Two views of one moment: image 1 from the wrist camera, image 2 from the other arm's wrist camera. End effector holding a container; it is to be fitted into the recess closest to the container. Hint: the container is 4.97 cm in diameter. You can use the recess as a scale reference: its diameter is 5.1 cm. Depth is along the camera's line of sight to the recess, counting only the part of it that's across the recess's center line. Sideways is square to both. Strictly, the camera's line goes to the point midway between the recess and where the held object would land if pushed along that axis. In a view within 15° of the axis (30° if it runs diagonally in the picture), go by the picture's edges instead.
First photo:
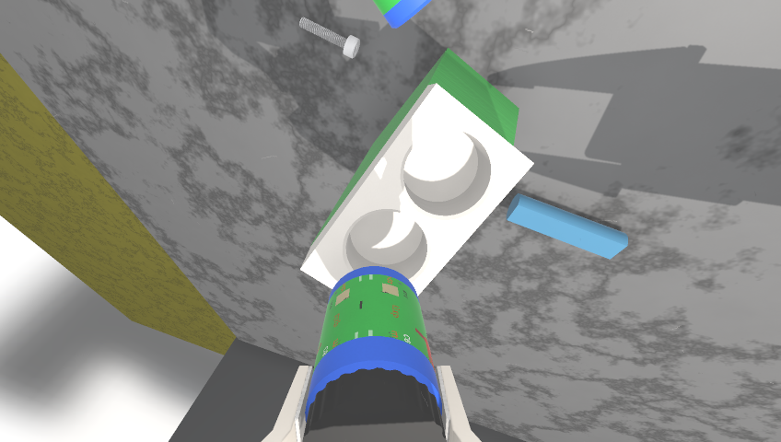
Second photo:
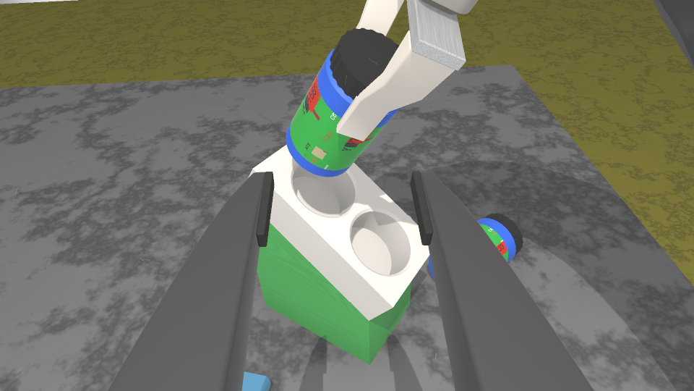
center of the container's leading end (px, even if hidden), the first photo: (373, 304)
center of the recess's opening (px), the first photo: (386, 250)
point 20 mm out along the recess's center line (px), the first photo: (387, 266)
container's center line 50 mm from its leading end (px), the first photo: (374, 373)
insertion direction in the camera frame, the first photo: [-0.01, -0.33, 0.95]
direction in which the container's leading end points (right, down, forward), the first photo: [-0.04, -0.33, 0.94]
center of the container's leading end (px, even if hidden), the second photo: (319, 146)
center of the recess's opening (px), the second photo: (325, 184)
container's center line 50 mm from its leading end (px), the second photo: (351, 101)
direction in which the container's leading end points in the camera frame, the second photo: [-0.43, 0.46, 0.78]
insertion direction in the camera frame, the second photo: [-0.43, 0.48, 0.77]
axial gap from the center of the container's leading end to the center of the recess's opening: 30.6 mm
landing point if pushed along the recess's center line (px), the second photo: (303, 170)
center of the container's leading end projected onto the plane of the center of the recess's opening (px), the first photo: (374, 276)

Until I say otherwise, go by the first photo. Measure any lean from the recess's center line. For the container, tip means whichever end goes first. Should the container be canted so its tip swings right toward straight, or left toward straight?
Right

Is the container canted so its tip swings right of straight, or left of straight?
Left

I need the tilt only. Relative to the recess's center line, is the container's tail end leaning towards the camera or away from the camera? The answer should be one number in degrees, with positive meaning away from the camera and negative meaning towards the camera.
0

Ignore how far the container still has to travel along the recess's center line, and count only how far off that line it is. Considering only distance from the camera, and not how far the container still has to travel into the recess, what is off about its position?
It is too far from the camera

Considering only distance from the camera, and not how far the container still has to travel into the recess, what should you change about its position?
Move it closer to the camera
